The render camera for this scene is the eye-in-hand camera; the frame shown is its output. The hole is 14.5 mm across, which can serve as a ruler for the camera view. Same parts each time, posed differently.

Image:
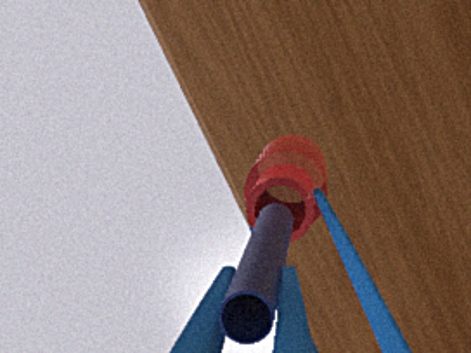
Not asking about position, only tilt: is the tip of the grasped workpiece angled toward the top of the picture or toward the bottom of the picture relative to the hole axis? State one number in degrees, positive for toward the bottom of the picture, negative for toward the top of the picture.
0
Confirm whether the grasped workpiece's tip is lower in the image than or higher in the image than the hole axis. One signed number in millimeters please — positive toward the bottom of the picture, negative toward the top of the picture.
-1.4
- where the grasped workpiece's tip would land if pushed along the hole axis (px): [280, 205]
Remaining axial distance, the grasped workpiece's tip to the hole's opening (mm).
Unclear from nearly end-on: about 12 to 39 mm. A side view would help.

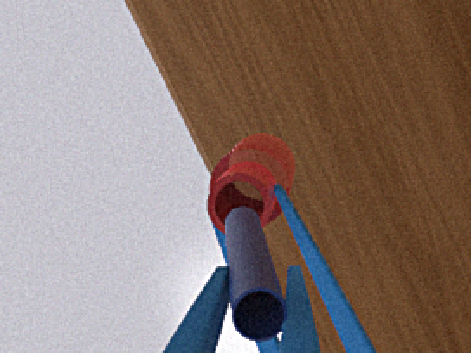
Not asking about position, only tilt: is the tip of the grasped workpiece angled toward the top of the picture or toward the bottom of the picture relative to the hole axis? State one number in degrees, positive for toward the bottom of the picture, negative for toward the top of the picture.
1
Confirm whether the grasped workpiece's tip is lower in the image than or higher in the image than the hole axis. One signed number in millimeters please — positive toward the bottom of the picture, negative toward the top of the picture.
-0.6
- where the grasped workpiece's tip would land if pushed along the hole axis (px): [253, 203]
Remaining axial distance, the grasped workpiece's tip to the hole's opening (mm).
Unclear from nearly end-on: about 22 to 50 mm. A side view would help.

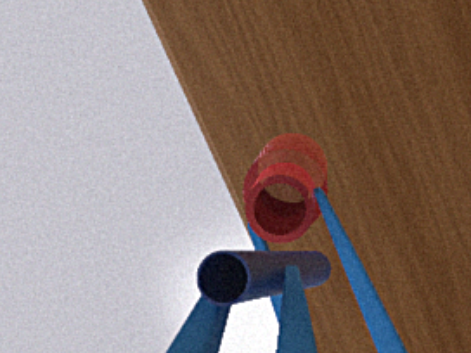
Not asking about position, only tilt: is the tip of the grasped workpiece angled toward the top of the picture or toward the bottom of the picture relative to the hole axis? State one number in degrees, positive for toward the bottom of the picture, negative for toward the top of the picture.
12
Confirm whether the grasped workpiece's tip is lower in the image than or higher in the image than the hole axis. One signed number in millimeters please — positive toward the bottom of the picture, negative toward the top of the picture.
12.1
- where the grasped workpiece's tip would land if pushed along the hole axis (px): [314, 252]
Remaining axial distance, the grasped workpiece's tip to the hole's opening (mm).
Unclear from nearly end-on: about 8 to 35 mm. A side view would help.

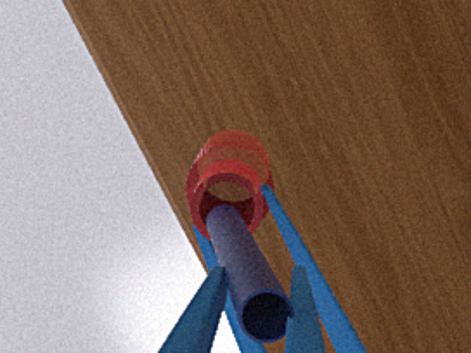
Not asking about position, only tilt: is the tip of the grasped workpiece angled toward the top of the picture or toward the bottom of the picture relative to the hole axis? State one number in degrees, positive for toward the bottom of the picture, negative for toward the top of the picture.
0
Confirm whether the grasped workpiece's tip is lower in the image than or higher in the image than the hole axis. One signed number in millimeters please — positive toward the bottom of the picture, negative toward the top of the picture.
2.4
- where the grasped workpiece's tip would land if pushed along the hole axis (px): [224, 217]
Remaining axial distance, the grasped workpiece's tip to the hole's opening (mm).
Unclear from nearly end-on: about 0 to 21 mm. A side view would help.
